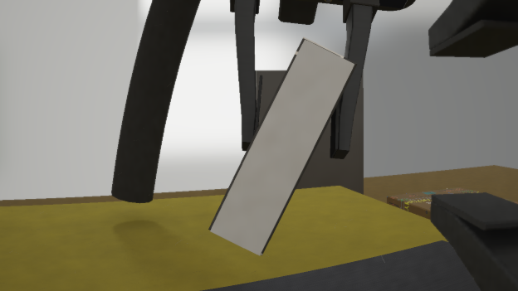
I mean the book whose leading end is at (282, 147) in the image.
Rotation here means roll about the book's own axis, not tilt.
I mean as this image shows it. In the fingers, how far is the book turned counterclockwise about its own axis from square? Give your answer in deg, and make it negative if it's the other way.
-21.5
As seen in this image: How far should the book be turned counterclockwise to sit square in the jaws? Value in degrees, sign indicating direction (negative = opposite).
21.5
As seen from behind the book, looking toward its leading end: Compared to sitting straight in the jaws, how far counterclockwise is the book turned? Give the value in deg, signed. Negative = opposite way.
21.5
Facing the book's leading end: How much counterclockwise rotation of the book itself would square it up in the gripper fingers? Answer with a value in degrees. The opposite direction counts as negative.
21.5
